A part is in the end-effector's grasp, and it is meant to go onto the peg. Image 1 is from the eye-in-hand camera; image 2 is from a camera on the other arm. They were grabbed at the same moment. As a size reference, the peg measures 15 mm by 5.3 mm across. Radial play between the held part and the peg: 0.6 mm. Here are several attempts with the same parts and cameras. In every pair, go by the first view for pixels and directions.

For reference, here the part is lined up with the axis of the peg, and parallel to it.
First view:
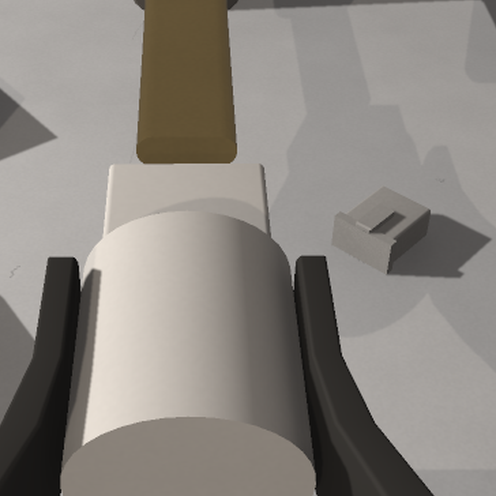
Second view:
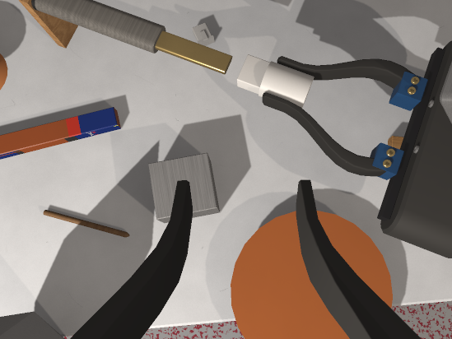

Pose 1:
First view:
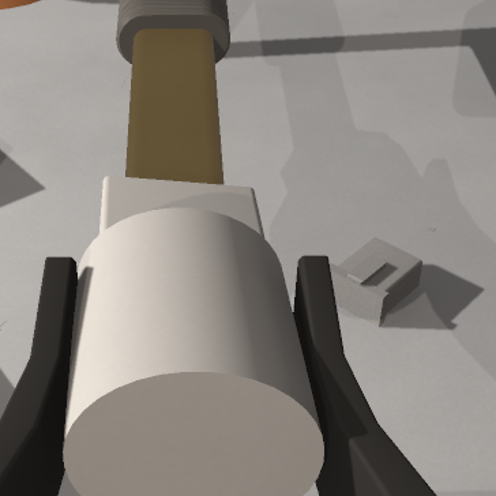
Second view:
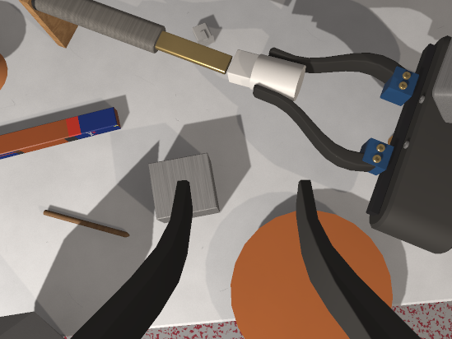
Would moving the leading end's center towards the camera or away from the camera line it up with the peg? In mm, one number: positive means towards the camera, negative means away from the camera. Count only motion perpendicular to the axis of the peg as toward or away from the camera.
-1.8
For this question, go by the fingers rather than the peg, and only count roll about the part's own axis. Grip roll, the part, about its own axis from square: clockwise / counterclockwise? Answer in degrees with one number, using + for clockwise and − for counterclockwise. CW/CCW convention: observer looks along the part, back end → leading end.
+7
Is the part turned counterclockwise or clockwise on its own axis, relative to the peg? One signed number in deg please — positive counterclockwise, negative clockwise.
-7
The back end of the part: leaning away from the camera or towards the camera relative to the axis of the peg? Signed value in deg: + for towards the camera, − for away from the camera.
+7
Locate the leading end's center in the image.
(175, 216)
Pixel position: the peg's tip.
(174, 210)

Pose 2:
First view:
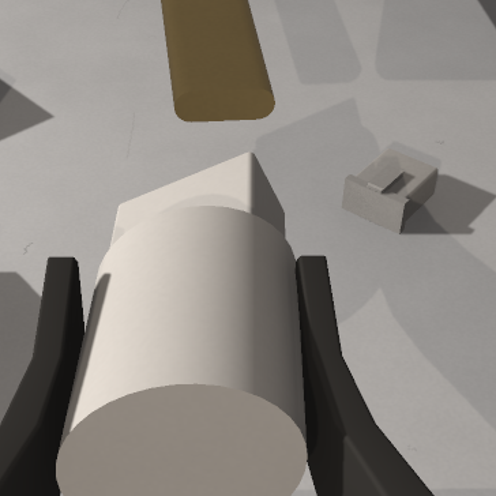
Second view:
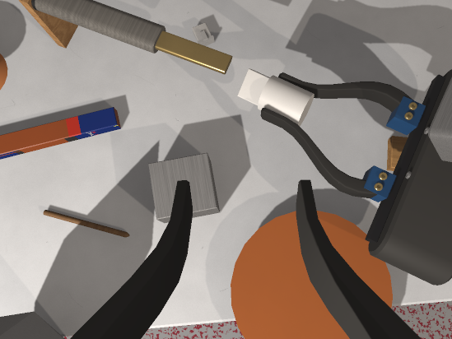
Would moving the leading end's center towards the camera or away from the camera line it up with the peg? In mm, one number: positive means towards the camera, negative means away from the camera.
+6.9
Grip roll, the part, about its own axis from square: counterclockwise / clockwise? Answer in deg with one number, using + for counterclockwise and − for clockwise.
+26
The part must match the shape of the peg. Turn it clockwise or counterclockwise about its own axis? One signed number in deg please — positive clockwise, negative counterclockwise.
+26
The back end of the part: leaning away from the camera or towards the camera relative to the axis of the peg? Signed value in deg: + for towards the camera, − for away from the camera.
+7
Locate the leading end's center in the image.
(201, 209)
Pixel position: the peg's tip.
(224, 105)
